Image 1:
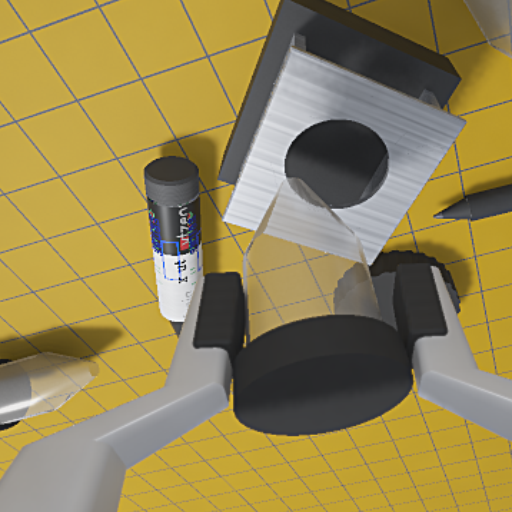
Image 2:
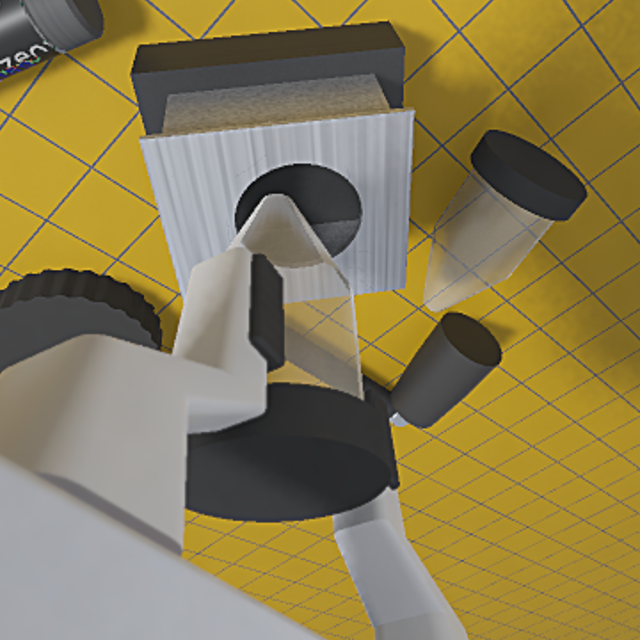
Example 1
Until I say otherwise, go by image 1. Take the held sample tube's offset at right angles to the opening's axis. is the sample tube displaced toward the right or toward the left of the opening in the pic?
toward the left
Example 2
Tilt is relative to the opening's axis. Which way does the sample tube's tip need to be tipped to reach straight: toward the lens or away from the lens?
Away from the lens, by 9°.
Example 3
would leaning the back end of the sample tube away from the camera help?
no
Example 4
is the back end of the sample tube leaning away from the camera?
yes
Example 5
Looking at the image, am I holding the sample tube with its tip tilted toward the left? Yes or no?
Yes
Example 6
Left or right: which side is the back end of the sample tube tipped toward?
Right
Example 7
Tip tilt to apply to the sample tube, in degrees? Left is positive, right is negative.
-6°
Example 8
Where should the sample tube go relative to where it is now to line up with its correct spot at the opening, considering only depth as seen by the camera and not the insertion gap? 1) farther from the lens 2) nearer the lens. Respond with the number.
1
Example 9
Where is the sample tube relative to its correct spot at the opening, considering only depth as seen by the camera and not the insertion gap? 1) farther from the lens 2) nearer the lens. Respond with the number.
2
